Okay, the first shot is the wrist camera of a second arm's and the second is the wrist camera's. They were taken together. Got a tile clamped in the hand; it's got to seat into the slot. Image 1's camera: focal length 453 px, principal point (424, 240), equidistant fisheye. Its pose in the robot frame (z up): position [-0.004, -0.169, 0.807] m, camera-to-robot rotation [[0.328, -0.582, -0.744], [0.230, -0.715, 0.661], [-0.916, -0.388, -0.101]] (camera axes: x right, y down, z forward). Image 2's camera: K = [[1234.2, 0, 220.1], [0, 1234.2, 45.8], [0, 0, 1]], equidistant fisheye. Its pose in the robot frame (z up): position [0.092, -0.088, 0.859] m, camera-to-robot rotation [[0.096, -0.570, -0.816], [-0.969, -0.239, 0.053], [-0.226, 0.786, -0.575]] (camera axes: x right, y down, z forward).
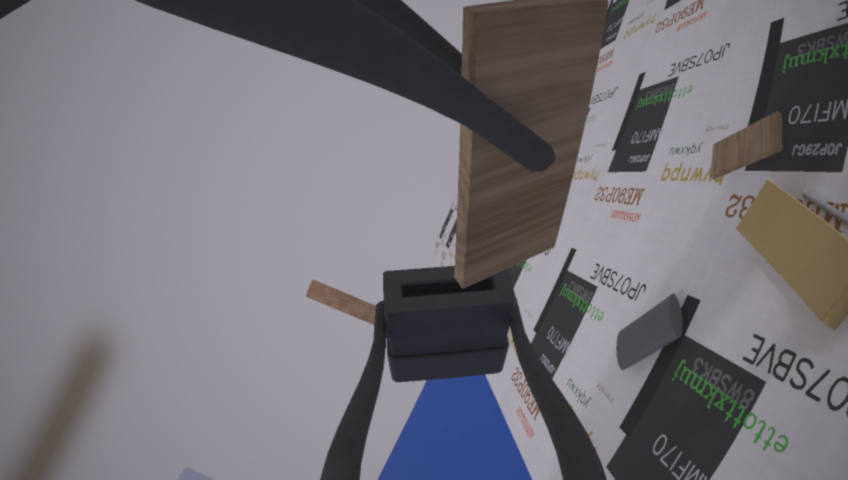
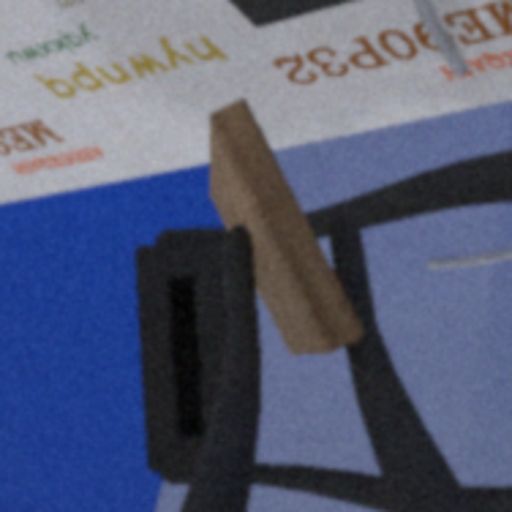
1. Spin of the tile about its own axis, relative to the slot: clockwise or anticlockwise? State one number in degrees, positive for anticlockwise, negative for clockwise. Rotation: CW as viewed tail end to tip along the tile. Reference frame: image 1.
22.6

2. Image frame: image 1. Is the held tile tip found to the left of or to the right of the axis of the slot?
right

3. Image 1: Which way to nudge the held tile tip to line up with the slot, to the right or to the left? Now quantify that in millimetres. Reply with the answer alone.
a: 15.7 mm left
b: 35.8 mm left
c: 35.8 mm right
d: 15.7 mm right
a

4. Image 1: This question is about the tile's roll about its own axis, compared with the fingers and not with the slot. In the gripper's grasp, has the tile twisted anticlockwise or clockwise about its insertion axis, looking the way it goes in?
Anticlockwise

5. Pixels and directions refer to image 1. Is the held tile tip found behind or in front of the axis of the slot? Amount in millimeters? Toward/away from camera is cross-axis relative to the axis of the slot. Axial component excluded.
in front, 9.8 mm

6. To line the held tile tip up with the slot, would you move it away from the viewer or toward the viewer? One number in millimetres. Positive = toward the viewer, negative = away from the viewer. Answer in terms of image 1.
-9.8
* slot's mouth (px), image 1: (448, 286)
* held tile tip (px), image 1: (506, 261)
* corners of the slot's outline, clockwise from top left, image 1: (401, 284), (492, 277), (494, 288), (402, 295)
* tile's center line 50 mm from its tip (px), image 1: (533, 84)
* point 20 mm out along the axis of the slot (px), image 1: (449, 243)
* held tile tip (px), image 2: (261, 269)
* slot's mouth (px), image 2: (186, 356)
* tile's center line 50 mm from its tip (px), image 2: (279, 238)
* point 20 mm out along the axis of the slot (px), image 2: (184, 356)
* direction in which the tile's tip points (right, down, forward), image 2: [-0.01, 0.25, 0.97]
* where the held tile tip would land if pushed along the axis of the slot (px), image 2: (255, 279)
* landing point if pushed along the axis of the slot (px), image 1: (496, 317)
